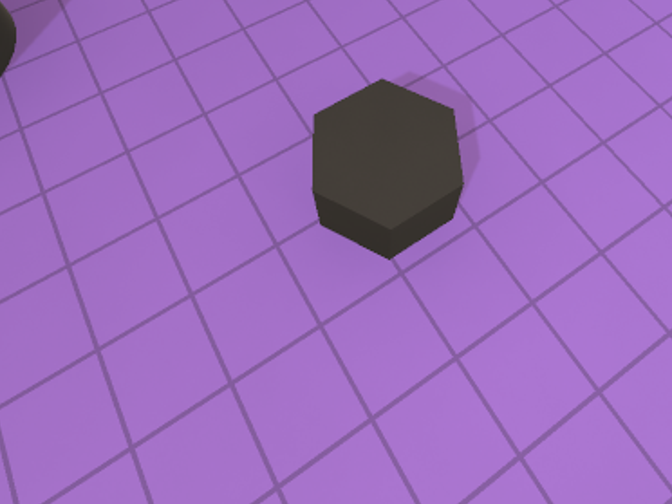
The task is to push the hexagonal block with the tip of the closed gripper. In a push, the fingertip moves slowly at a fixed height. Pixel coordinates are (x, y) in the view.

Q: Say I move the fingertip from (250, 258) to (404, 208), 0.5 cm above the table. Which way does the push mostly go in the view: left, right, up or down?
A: right

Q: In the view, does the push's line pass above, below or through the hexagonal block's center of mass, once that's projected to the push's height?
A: Below it

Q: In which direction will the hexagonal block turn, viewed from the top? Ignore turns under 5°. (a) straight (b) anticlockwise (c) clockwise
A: b
